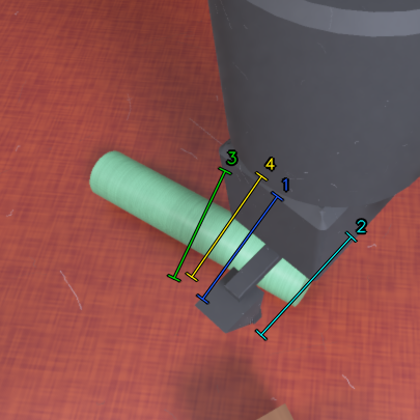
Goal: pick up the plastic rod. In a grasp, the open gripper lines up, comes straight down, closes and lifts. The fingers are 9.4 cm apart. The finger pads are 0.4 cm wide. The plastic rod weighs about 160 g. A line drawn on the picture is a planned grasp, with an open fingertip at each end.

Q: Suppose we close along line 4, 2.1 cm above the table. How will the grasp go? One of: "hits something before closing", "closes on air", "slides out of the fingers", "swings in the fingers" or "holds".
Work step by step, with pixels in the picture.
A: Open fingertips: (191, 276) and (261, 176)
Way in: clear.
The fingers overlap it by 1.6 cm from their tips.
Width at the pads: 3.6 cm
Once gripped, the pads press on it about 10° from head-on.
Weight: about 160 g
Center of mass: (202, 225), 1.7 cm horizontally from the middle of where it's gripped
The pads can hold that.
Answer: holds
